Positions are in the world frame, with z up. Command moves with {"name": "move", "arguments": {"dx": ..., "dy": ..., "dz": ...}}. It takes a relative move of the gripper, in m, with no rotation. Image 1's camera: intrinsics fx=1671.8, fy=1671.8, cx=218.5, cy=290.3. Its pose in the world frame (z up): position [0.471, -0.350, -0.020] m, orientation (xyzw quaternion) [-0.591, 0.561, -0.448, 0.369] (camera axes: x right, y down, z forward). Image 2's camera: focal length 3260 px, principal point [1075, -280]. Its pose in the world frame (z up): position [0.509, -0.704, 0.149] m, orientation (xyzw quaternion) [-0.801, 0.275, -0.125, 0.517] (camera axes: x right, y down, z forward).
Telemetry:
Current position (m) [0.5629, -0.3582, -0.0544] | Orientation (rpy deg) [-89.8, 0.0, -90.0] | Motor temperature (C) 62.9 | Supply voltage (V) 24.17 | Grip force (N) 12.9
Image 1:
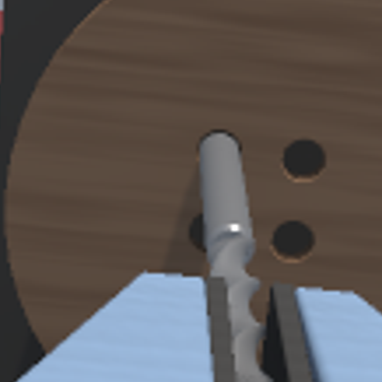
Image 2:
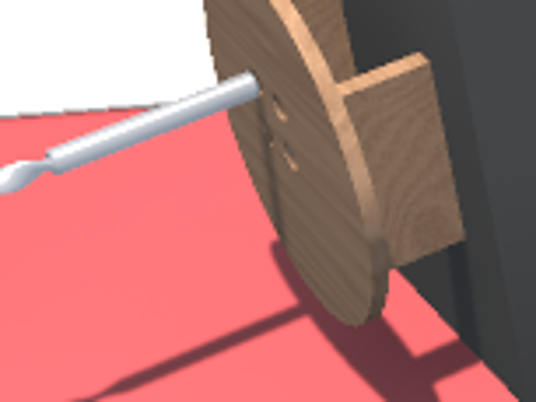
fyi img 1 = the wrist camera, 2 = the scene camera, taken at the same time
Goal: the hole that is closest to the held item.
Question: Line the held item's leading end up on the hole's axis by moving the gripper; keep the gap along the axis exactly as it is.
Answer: {"name": "move", "arguments": {"dx": 0.0000, "dy": 0.0000, "dz": 0.0000}}
